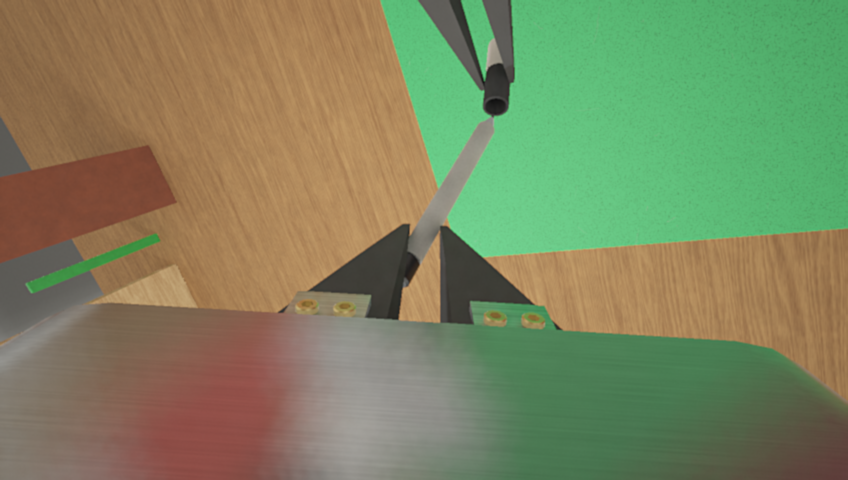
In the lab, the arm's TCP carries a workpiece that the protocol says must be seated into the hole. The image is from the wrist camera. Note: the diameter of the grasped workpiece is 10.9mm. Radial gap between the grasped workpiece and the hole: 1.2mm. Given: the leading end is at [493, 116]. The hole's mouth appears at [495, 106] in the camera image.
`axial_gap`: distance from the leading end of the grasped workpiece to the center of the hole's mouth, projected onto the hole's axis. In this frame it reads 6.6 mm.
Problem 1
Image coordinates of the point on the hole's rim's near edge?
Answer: [496, 98]
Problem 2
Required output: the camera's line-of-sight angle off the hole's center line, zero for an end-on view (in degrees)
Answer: 43°
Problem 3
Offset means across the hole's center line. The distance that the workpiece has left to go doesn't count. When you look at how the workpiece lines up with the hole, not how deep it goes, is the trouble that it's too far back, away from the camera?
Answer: Yes
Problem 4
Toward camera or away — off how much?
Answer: 1.4 mm away from the camera.
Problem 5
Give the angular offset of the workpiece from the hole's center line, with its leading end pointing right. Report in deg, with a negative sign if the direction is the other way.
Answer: 16
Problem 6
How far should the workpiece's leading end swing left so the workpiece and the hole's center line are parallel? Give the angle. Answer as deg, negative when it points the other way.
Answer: 16
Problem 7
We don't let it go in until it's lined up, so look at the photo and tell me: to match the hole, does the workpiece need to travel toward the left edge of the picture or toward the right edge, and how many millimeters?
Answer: Toward the right edge, 0.9 mm
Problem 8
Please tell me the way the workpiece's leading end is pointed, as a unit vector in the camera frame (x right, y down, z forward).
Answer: [0.42, -0.71, 0.56]
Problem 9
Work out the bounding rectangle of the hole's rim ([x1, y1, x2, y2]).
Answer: [484, 98, 506, 114]
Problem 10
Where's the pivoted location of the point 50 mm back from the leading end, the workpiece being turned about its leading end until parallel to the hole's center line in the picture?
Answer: [488, 182]
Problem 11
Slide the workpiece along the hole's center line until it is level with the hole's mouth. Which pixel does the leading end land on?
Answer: [494, 108]
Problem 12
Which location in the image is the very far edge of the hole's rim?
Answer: [495, 114]
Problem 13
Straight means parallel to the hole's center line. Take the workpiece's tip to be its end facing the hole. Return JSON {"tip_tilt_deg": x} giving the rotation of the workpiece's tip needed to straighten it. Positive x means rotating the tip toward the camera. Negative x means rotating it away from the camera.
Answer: {"tip_tilt_deg": 10}
